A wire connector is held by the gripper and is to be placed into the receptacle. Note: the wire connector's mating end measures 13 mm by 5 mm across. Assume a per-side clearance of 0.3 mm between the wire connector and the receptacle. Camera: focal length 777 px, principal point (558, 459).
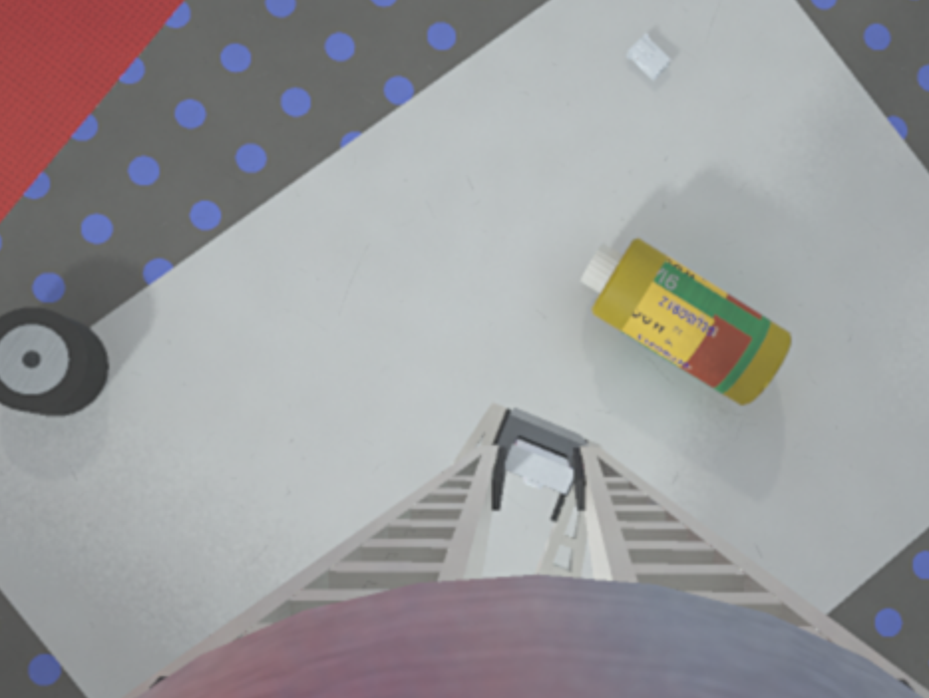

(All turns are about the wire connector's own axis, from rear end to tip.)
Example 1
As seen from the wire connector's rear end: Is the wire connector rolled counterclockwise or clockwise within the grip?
clockwise
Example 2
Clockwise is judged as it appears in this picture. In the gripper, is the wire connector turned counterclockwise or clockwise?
clockwise
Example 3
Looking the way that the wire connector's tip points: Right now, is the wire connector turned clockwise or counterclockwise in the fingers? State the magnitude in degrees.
22° clockwise
